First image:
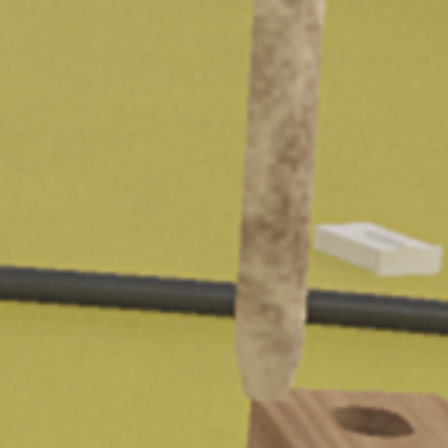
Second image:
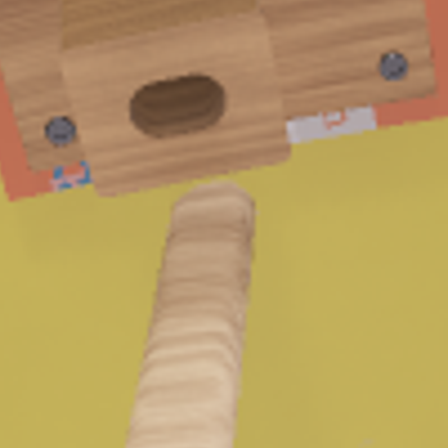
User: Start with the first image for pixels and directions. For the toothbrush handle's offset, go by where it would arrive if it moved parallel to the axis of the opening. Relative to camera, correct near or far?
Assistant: Far
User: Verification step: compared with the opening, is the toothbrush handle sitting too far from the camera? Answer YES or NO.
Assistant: NO
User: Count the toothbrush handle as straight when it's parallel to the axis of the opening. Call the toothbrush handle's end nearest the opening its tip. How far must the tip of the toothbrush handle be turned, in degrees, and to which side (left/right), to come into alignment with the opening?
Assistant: 2 degrees, left
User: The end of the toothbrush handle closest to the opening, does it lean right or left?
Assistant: It leans right.
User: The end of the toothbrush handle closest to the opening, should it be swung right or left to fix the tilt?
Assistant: It should be swung left.
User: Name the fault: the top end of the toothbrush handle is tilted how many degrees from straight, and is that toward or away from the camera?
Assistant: 8 degrees away from the camera
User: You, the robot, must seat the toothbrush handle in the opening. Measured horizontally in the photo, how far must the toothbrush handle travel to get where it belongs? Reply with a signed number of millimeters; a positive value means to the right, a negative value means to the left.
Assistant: +9.2 mm
